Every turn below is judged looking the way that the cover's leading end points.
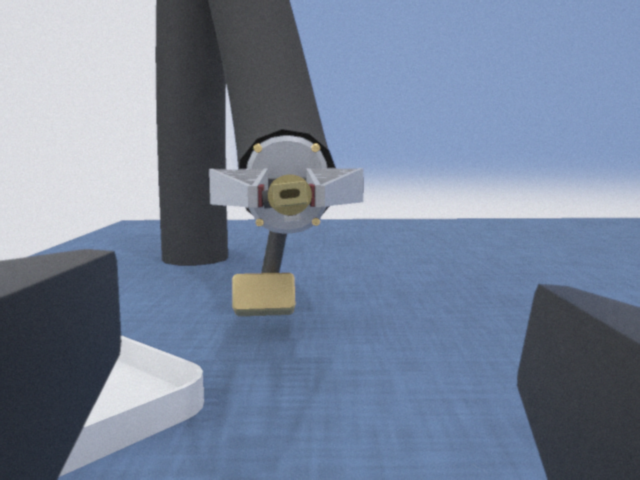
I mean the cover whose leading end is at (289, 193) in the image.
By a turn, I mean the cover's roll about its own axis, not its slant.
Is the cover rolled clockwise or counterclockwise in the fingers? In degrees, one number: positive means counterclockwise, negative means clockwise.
-6.2
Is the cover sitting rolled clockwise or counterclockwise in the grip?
Clockwise
